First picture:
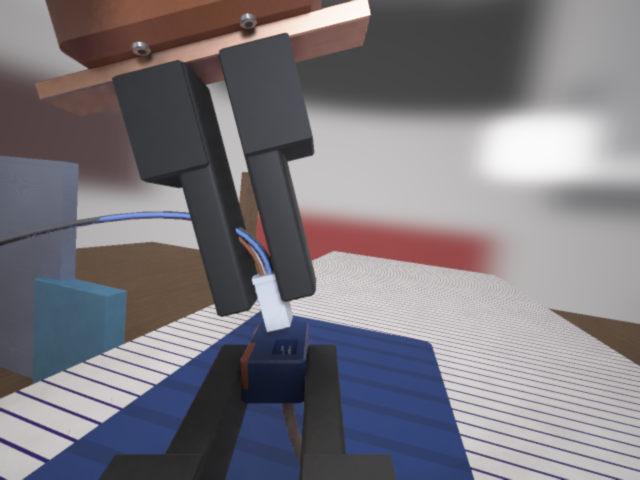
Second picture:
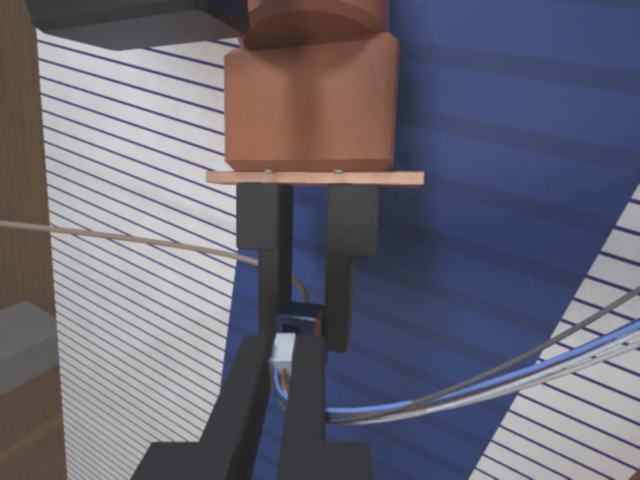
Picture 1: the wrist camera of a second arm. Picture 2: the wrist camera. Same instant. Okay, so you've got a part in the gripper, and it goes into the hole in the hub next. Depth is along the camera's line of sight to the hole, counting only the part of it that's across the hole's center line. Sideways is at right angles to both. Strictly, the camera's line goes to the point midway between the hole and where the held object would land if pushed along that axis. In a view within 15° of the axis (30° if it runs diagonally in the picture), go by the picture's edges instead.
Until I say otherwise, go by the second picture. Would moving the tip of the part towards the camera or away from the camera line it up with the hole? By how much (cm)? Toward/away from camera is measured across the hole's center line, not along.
0.25 cm away
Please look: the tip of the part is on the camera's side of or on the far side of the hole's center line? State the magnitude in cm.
0.25 cm to the camera's side
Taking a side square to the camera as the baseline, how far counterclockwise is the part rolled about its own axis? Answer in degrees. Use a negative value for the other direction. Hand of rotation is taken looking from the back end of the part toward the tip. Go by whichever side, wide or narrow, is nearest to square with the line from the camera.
+11.5
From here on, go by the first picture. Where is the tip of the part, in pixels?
[280, 323]
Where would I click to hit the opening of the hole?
[285, 346]
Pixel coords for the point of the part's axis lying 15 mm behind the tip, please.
[271, 285]
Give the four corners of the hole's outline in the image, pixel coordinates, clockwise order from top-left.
[276, 339], [298, 339], [295, 354], [271, 354]
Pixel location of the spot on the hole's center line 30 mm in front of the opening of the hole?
[284, 270]
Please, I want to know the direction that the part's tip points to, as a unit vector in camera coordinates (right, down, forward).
[0.23, 0.97, 0.08]
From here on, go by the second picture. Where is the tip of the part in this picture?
[286, 344]
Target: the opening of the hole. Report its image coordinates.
[291, 336]
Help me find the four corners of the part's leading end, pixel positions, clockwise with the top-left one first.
[276, 333], [295, 333], [296, 355], [278, 355]
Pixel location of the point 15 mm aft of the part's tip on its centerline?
[282, 366]
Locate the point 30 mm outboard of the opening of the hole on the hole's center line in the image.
[266, 376]
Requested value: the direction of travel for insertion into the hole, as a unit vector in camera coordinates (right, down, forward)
[0.24, -0.24, 0.94]
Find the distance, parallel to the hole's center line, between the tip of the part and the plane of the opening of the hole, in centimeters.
1.01 cm
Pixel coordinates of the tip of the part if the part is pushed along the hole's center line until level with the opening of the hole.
[293, 333]
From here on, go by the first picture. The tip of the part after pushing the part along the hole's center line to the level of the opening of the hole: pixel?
[281, 349]
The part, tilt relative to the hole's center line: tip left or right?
Right
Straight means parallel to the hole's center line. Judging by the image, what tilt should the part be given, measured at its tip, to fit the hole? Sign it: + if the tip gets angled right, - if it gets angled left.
-13.2°
